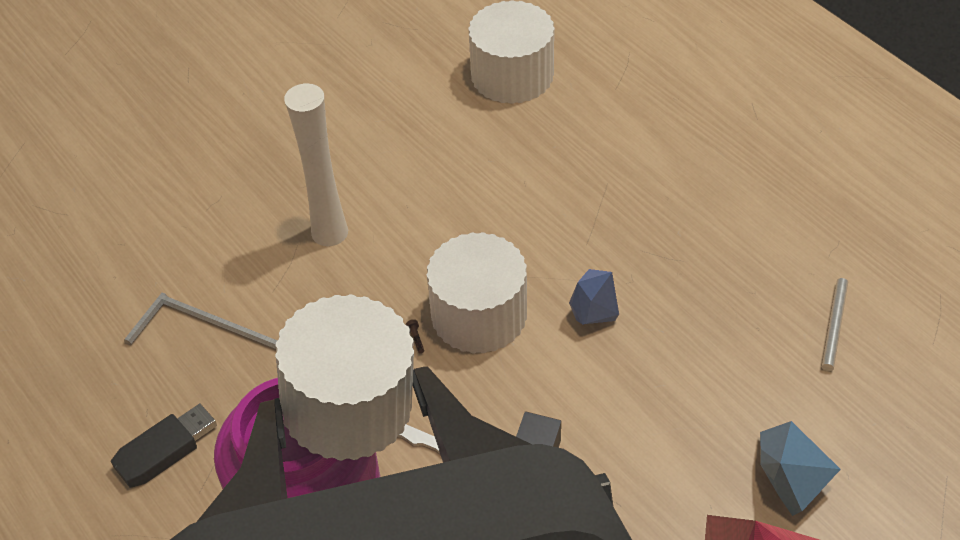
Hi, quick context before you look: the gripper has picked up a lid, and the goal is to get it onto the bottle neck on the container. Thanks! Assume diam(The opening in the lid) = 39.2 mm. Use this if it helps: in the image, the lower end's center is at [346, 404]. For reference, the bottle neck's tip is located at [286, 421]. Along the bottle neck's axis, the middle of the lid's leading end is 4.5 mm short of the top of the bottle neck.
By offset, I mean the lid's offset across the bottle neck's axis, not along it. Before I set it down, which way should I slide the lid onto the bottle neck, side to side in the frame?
Left
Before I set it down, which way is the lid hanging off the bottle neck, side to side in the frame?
Right
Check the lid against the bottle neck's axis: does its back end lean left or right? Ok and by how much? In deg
Right, 6°
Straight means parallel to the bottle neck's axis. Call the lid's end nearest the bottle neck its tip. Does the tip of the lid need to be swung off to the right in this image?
Yes.
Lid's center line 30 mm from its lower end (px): [345, 350]
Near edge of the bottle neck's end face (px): [296, 466]
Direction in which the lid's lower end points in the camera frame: [-0.07, 0.64, 0.76]
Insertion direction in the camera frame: [0.03, 0.62, 0.78]
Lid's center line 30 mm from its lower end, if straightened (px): [335, 352]
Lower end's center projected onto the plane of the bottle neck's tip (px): [348, 412]
